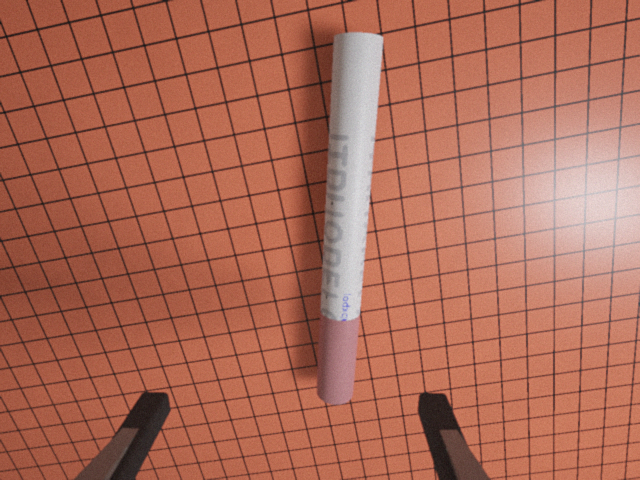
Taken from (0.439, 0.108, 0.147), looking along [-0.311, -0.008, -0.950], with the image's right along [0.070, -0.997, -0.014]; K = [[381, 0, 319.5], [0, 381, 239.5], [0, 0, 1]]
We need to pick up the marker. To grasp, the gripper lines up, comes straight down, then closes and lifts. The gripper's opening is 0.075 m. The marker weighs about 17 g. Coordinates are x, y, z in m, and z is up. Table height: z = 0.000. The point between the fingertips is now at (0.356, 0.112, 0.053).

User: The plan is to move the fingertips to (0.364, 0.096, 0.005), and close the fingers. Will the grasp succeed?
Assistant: Yes.

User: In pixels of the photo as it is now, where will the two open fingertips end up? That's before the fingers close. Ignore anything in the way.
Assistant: (252, 306) and (433, 306)
